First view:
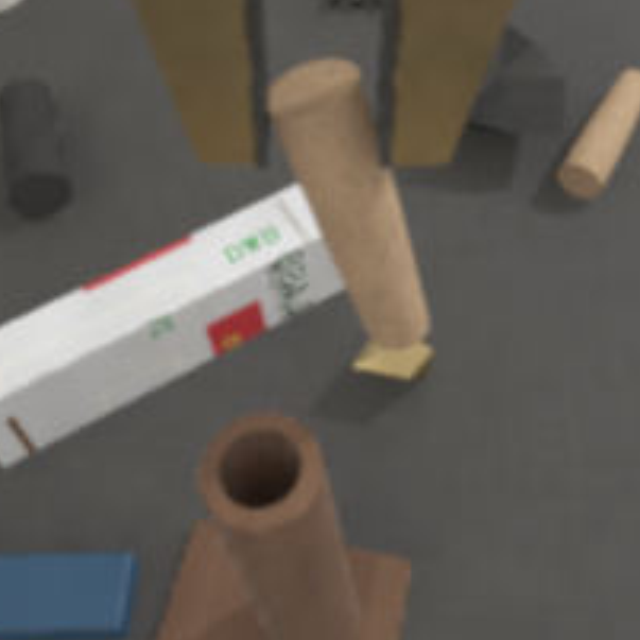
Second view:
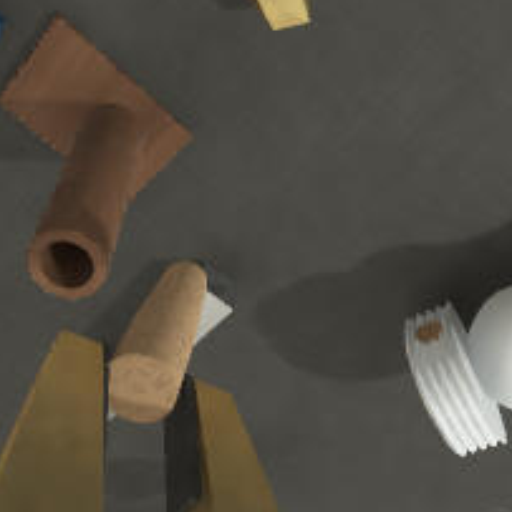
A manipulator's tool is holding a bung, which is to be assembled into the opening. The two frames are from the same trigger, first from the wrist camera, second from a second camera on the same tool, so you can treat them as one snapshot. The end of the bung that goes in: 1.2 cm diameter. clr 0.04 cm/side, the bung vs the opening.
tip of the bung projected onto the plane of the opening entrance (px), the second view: x=189, y=256
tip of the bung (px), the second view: x=185, y=282
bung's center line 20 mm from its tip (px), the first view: x=364, y=233
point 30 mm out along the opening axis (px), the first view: x=221, y=361
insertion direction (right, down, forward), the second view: [0.13, -0.70, 0.70]

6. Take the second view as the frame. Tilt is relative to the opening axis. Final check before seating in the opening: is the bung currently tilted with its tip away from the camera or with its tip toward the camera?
It is tilted with its tip 11° away from the camera.
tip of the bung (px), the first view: x=399, y=327
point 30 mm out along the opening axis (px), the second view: x=36, y=350
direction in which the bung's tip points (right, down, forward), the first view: [0.29, 0.78, 0.56]
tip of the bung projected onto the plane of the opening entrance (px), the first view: x=402, y=361

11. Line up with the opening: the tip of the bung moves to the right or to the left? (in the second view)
left

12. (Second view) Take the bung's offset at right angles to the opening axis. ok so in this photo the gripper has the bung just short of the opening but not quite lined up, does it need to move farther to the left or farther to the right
farther to the left

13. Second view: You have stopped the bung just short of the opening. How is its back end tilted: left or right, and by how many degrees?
Left, 8°
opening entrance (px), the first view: x=259, y=468

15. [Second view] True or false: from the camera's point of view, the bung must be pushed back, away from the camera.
True

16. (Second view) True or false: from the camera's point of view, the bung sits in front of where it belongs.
True
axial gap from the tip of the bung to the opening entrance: 9.9 mm
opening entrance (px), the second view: x=66, y=265
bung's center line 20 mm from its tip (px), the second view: x=167, y=322

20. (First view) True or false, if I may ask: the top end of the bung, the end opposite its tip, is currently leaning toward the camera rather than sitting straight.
False
